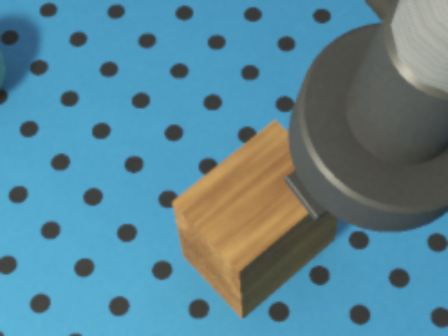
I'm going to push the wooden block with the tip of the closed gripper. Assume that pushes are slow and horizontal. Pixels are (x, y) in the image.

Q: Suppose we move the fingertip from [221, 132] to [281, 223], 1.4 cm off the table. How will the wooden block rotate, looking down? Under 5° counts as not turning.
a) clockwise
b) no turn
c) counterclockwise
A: a
